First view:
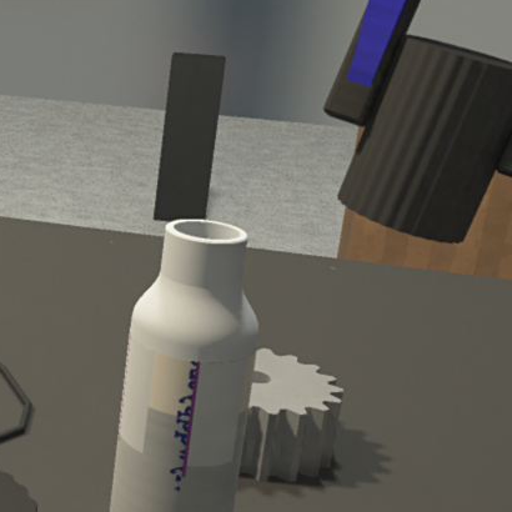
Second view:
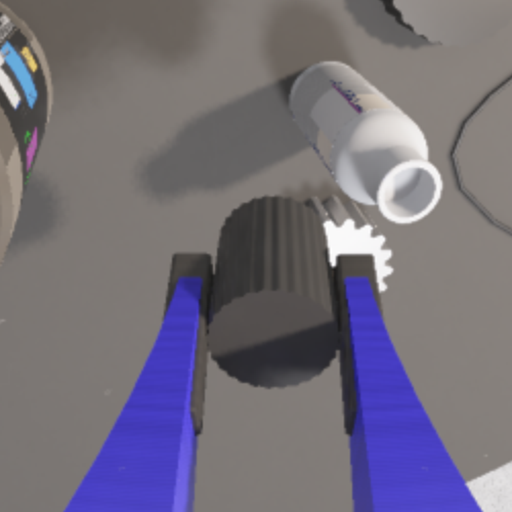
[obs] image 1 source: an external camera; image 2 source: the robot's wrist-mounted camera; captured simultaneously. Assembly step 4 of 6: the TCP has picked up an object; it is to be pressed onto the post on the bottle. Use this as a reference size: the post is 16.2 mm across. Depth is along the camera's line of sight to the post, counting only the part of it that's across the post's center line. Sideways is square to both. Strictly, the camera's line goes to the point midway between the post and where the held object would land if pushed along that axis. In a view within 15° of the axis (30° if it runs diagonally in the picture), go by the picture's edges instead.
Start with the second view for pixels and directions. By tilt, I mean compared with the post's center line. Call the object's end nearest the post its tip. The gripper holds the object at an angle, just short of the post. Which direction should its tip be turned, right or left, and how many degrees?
Left, 11 degrees
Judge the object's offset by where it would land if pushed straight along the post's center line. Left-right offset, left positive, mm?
31.5 mm
